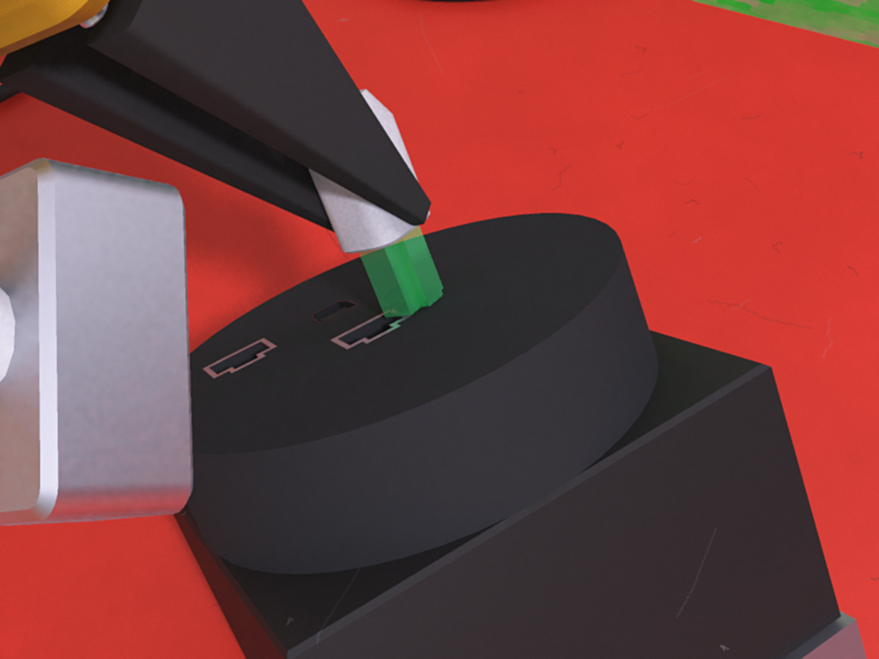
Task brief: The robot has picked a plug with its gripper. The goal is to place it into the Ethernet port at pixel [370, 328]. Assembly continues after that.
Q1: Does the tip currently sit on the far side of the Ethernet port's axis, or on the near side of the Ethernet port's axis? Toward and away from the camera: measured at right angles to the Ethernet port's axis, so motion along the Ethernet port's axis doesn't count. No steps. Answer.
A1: far side
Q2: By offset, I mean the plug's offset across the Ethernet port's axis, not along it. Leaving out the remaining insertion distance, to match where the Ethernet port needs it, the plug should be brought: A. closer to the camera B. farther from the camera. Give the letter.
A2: A
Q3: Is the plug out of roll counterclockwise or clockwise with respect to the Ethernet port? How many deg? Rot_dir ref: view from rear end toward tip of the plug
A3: 28 degrees counterclockwise
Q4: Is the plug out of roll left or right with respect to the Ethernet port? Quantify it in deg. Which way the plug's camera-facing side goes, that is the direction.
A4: 28 degrees right
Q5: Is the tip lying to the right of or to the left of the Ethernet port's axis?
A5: right
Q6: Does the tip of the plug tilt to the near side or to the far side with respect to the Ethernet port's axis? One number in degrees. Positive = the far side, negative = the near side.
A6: -1
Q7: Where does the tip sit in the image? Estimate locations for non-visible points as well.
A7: (415, 303)
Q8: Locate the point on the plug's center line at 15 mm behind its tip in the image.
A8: (387, 234)
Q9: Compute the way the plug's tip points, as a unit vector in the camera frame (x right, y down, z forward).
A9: [0.35, 0.88, 0.32]
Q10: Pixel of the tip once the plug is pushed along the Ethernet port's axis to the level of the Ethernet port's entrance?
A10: (415, 304)
